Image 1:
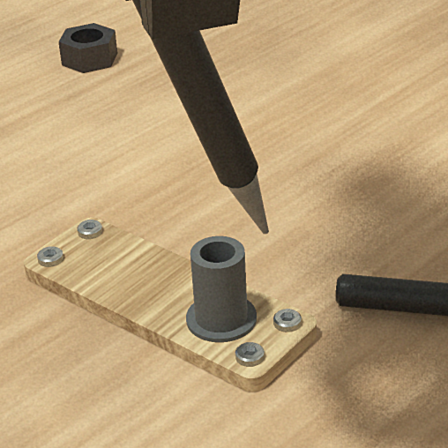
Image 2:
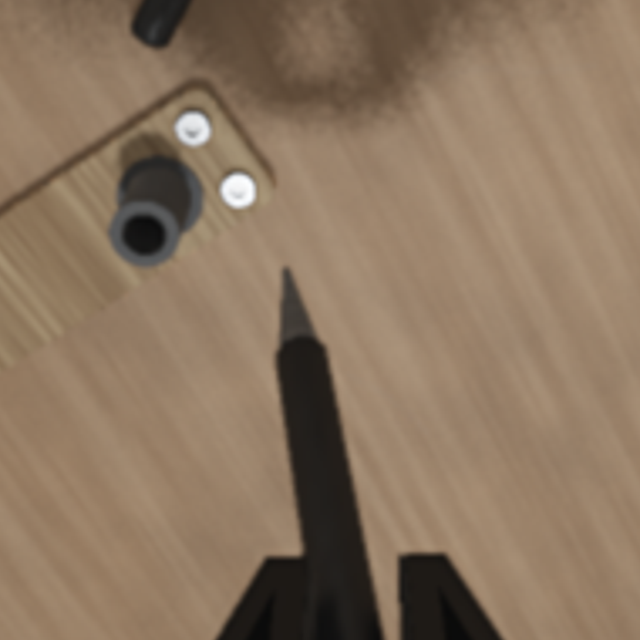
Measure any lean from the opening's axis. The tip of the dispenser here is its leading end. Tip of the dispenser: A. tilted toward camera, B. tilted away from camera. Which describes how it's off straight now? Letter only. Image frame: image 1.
B
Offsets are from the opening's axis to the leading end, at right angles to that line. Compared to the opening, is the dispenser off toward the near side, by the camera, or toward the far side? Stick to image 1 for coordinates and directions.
Toward the near side, 22.2 mm.
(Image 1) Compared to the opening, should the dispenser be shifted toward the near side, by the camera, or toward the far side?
Toward the far side, 22.2 mm.
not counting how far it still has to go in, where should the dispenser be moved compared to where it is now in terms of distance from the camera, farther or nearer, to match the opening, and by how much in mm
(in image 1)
farther, 22.2 mm
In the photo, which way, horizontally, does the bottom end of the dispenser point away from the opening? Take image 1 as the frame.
Right
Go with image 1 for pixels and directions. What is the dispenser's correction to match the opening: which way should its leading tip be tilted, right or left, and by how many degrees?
Left, 15 degrees
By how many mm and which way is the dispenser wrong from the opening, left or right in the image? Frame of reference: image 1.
9.7 mm right
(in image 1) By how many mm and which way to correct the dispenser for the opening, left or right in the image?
9.7 mm left
